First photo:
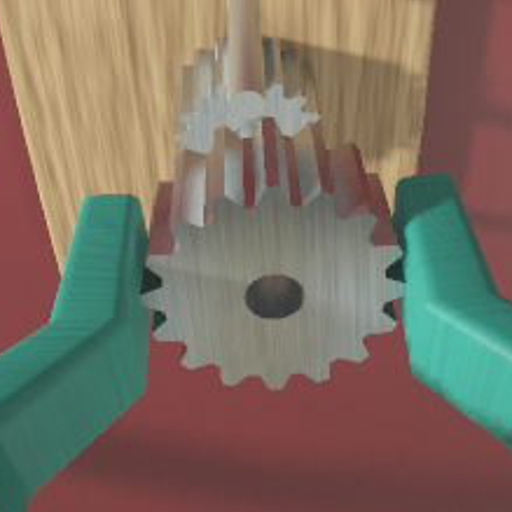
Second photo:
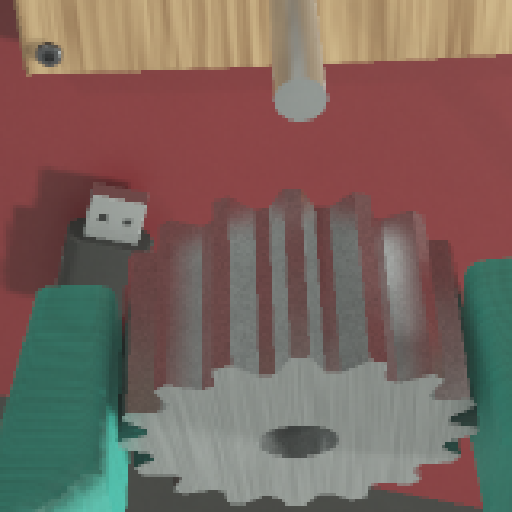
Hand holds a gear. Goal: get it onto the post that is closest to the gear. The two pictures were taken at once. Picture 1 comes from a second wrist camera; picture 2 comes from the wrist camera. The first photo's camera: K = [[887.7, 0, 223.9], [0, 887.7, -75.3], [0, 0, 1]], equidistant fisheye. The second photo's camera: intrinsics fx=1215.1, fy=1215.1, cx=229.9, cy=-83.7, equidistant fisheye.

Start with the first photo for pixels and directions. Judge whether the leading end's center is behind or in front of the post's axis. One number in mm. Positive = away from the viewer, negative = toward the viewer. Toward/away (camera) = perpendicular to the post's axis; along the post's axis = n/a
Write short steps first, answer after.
The first photo: leading end at x=269, y=220, post at x=247, y=105
The second photo: leading end at x=291, y=286, post at x=300, y=99
Let g be the gap along the axis, d the offset away from the first photo's camera, and s the offset to the right in the first photo
s ≈ 2.8 mm
In the first photo it looks 18.8 mm out along the axis: 0.65 g + 0.76 d - 0.01 s = 18.8
In the second photo it looks 21.2 mm out along the axis: 0.59 g - 0.81 d - 0.04 s = 21.2
Solving: g = 32.3 mm, d = -2.8 mm
Answer: -2.8
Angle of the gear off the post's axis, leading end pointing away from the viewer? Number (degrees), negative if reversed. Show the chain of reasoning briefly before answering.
Leading end at x=269, y=220
10 mm back along its center line: x=271, y=257
If it were straight, that would be at x=271, y=268
The difference has a component of 9.6 px toward the viewer
At about 4.09 px/mm, that's 9.6 / 4.09 = 2.3 mm
Its tail end leans asin(2.3 / 10) = 13° that way, so its leading end points away from the viewer
Answer: 13
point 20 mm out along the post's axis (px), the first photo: x=250, y=180
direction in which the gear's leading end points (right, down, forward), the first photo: [0.00, -0.26, 0.96]
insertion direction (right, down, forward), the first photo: [0.00, -0.48, 0.88]
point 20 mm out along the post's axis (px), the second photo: x=309, y=196
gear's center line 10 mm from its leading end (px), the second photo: x=294, y=362
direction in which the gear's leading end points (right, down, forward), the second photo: [-0.01, -0.65, 0.76]
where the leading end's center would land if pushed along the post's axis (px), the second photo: x=280, y=118
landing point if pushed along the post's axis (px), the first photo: x=261, y=93
